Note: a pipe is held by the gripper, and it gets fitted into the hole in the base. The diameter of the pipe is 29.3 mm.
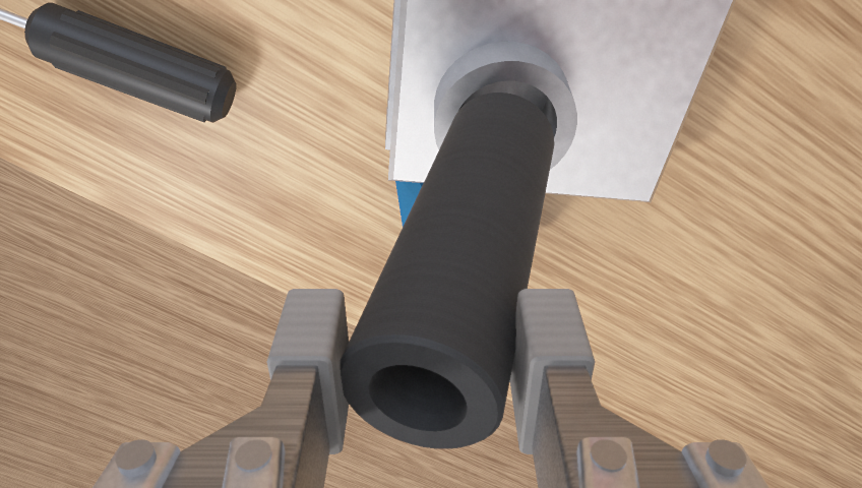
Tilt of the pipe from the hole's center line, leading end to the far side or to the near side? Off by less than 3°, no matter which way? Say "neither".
Far side
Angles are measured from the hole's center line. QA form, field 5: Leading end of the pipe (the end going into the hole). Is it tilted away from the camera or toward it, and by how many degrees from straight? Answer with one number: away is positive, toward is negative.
5°
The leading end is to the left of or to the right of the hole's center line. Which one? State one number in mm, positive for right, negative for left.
-2
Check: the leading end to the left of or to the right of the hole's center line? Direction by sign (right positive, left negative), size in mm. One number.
-2
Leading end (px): [500, 141]
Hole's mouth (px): [505, 128]
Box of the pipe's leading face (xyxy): [449, 92, 554, 185]
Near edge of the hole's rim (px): [497, 82]
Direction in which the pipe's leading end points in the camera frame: [0.24, -0.61, 0.75]
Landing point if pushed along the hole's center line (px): [498, 128]
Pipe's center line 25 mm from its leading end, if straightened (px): [509, 195]
